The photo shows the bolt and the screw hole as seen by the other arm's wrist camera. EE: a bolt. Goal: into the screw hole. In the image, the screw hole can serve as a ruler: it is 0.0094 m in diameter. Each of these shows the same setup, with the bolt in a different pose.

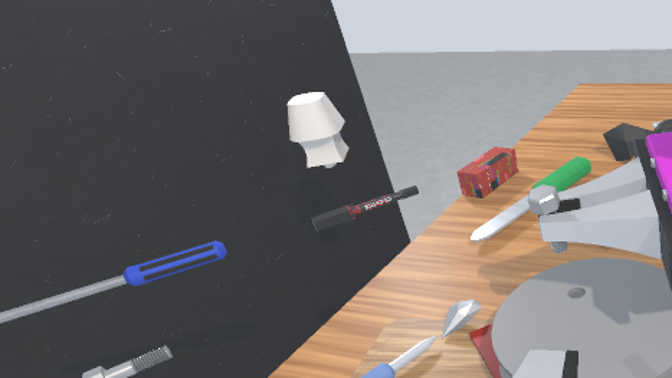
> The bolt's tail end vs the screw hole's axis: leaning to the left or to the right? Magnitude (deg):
8 degrees left
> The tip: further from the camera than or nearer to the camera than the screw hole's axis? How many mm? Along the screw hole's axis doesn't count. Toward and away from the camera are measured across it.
1.1 mm nearer
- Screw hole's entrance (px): (576, 292)
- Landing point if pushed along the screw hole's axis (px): (567, 295)
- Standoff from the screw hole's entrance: 29.5 mm

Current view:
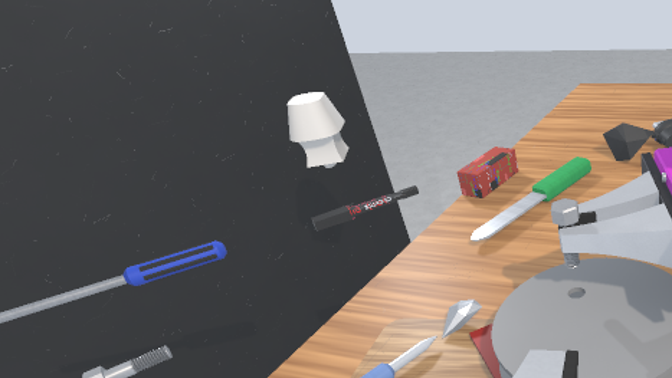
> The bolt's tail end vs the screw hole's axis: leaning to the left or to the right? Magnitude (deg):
0 degrees
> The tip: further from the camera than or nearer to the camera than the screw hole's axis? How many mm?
1.4 mm further
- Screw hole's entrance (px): (576, 292)
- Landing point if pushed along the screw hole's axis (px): (576, 291)
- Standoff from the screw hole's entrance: 17.5 mm

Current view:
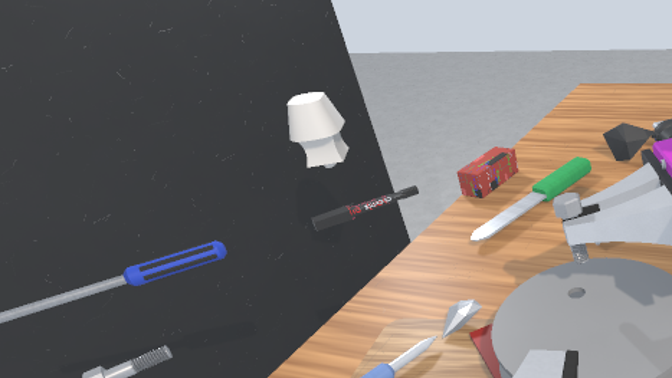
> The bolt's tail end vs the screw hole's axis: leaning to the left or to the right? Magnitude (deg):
6 degrees left
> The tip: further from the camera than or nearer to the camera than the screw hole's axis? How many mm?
0.8 mm further
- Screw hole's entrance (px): (576, 292)
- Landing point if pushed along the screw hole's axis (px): (585, 290)
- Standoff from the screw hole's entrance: 19.8 mm

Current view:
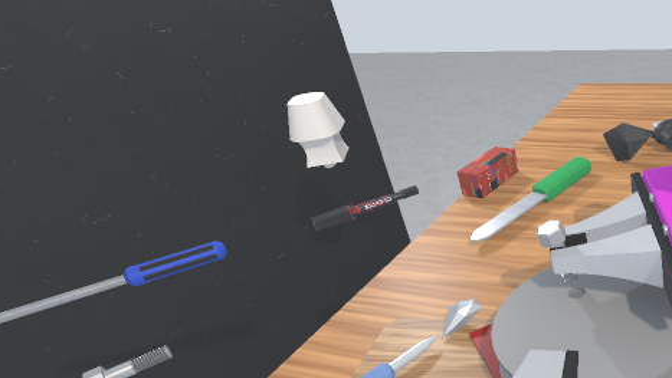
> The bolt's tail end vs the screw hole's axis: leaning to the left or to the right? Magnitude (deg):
13 degrees left
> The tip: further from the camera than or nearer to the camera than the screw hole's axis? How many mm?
6.1 mm further
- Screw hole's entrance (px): (576, 292)
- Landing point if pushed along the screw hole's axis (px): (573, 286)
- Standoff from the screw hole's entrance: 4.2 mm

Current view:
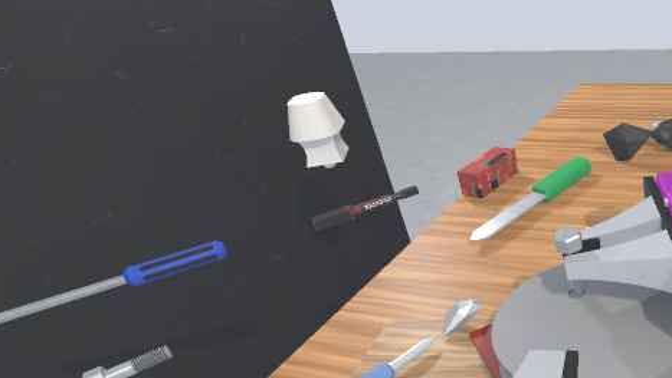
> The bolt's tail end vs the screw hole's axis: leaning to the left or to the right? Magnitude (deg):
4 degrees left
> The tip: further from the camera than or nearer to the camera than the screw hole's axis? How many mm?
0.0 mm
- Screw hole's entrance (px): (576, 292)
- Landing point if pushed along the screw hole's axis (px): (580, 292)
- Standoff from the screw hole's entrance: 3.6 mm

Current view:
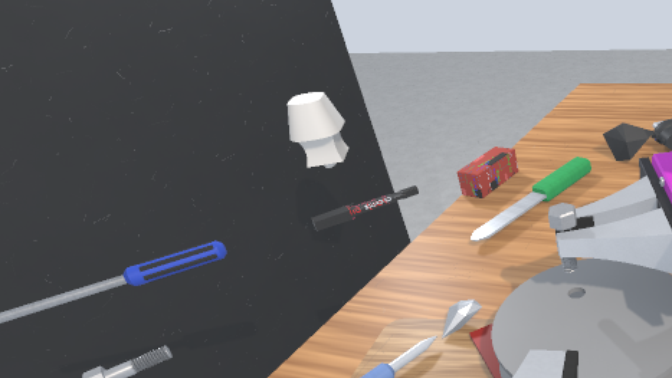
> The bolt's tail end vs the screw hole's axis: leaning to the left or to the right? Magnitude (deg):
0 degrees
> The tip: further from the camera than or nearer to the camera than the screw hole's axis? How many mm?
0.1 mm nearer
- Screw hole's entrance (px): (576, 292)
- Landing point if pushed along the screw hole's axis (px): (573, 293)
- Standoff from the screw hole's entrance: 16.1 mm

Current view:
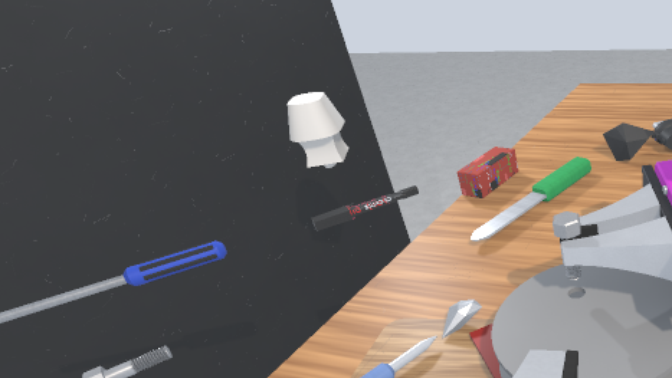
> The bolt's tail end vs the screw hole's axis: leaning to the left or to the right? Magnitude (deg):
0 degrees
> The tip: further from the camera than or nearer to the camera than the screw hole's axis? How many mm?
0.0 mm
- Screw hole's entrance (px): (576, 292)
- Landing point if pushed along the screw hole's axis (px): (576, 292)
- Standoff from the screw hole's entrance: 11.1 mm

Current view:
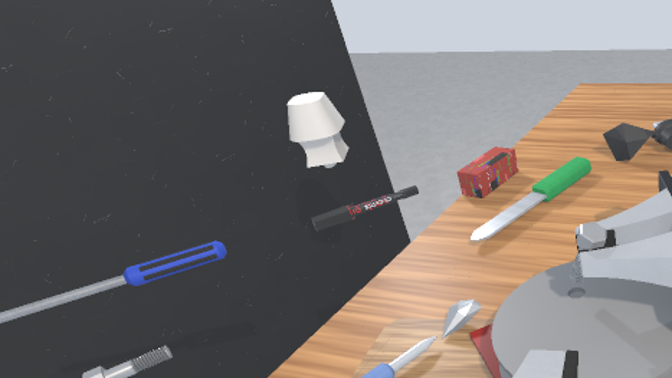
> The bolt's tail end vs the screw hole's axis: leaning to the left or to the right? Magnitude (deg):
18 degrees right
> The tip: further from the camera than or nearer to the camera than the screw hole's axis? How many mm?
0.9 mm nearer
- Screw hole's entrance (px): (576, 292)
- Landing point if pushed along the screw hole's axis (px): (578, 293)
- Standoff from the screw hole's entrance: 10.4 mm
